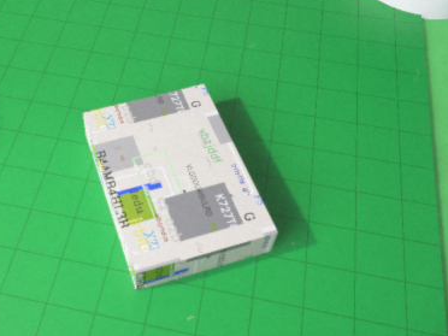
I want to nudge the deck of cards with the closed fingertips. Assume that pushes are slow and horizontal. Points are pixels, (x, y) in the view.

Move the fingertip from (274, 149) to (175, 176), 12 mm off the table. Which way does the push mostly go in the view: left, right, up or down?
left

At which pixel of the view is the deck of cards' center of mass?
(172, 179)

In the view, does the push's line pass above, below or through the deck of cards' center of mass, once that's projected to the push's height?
Through it

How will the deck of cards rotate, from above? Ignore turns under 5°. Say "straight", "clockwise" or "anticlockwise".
straight
